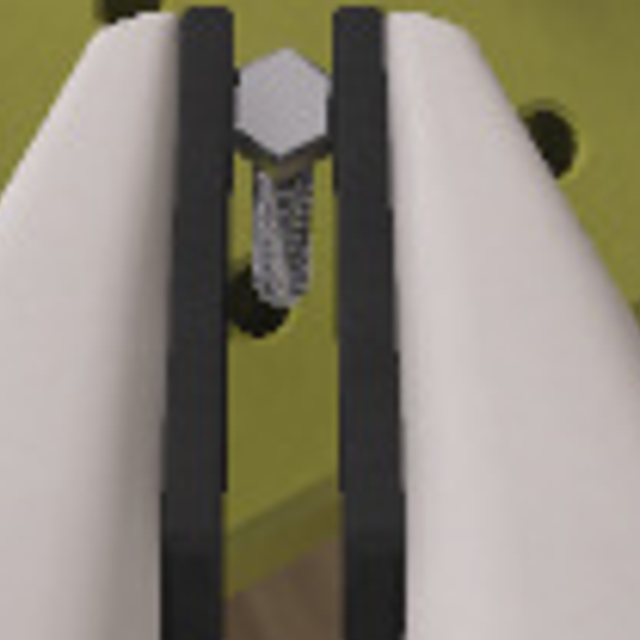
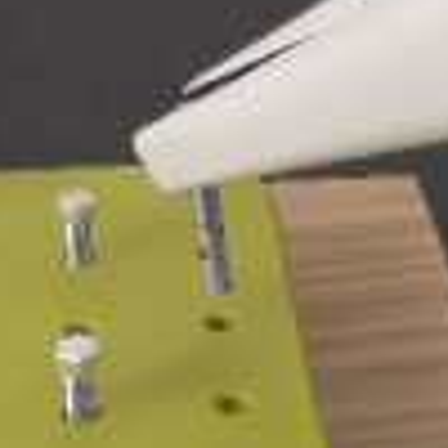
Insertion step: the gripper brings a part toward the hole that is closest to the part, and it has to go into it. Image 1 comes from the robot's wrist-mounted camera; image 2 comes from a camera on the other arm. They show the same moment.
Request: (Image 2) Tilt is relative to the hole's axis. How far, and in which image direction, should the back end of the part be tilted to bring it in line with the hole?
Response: 7° to the right
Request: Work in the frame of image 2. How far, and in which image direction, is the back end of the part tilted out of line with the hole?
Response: 7° to the left
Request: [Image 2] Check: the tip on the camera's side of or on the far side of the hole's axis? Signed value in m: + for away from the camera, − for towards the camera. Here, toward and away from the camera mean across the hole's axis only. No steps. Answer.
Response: +0.0014
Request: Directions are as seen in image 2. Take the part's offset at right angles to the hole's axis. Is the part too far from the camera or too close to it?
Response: Too far from the camera, by 1.4 mm.
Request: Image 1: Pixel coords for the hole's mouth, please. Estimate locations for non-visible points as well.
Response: (258, 298)
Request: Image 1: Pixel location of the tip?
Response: (282, 276)
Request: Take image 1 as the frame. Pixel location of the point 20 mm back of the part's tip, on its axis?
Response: (282, 129)
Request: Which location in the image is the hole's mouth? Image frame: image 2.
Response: (221, 321)
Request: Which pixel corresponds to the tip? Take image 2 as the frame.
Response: (221, 289)
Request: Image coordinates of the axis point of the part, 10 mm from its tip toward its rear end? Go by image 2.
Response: (209, 214)
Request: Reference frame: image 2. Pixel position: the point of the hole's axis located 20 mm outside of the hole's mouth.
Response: (218, 171)
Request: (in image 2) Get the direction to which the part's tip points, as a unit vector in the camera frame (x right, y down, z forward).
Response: [0.10, 0.90, 0.43]
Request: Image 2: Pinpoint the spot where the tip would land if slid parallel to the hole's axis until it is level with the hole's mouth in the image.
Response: (222, 315)
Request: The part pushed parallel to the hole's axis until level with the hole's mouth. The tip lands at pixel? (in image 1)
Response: (282, 289)
